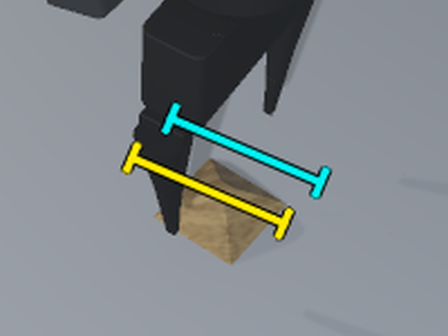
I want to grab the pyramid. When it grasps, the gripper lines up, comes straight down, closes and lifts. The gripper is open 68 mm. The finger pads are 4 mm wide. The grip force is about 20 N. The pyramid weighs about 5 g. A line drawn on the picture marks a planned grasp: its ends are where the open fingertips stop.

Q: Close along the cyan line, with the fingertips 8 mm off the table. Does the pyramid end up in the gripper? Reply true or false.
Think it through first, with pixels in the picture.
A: Open fingertips: (171, 118) and (320, 182)
Way in: clear.
Between the pads: nothing. They close 13 mm to the side of it.
Answer: false
